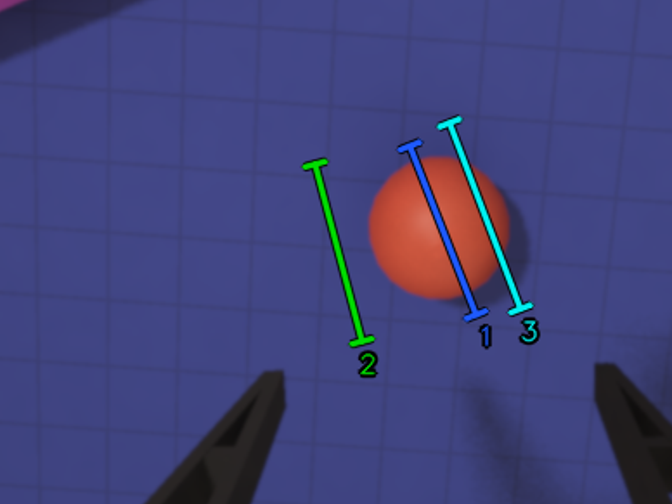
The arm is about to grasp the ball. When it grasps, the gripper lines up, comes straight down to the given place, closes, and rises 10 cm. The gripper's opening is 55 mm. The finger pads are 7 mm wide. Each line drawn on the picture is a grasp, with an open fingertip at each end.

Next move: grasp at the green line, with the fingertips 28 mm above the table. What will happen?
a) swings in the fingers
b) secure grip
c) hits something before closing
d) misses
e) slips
d
